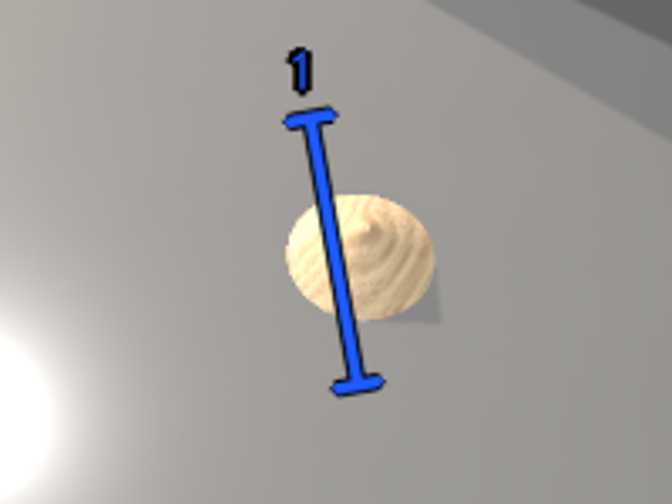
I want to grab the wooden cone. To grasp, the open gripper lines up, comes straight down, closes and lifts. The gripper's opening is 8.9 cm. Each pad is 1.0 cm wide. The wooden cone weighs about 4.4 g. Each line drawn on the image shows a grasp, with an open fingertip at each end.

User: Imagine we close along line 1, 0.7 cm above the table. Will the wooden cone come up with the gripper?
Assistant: No.
